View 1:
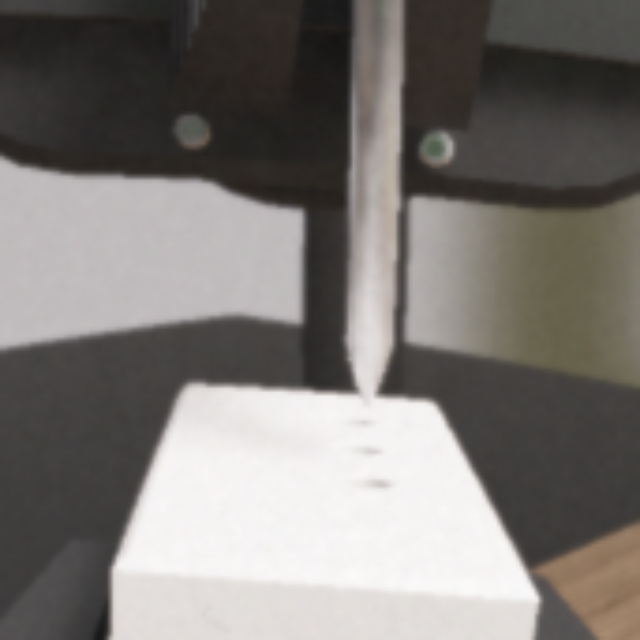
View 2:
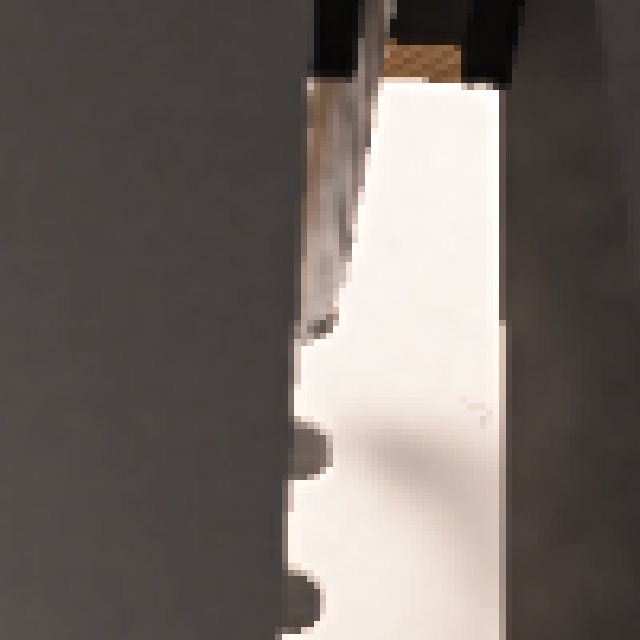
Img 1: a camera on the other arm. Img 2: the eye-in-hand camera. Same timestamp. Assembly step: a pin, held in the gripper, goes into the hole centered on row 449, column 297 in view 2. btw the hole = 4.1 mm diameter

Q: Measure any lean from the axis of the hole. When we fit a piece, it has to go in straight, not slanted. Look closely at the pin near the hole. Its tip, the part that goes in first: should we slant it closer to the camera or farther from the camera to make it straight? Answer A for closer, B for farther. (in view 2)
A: B
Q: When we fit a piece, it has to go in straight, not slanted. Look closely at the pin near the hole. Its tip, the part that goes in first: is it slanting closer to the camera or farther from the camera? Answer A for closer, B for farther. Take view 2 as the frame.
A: A
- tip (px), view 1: (367, 405)
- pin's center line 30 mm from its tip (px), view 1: (377, 29)
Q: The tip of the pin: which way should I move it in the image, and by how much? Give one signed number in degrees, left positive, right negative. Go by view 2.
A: -4°
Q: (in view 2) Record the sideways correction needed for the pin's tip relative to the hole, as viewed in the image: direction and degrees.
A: Right, 4°
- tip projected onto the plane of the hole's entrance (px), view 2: (301, 390)
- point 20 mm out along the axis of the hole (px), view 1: (379, 211)
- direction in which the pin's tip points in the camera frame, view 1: [0.02, 0.84, 0.55]
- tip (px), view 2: (304, 343)
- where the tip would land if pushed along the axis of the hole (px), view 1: (362, 460)
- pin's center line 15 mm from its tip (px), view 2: (338, 133)
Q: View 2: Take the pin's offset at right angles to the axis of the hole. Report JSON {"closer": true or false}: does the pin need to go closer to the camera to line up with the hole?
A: {"closer": true}
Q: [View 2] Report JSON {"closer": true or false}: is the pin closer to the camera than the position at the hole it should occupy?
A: {"closer": false}
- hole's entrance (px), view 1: (359, 447)
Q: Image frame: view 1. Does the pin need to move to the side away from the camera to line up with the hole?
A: Yes
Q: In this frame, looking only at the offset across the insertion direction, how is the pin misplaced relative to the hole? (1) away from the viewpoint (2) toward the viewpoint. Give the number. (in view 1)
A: 2
